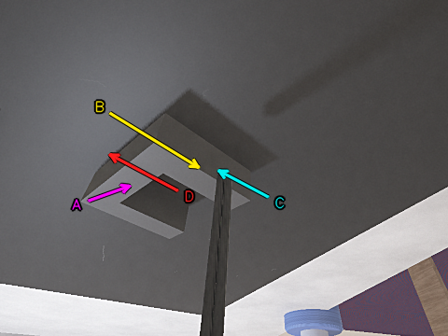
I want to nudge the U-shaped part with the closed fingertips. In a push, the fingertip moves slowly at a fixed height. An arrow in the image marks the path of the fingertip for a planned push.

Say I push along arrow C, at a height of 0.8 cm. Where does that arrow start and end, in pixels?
From [267, 196] to [219, 170]

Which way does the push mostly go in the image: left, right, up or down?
left

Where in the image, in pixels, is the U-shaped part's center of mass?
[159, 181]

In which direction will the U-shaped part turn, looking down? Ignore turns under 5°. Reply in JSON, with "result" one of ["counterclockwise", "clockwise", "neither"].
{"result": "counterclockwise"}
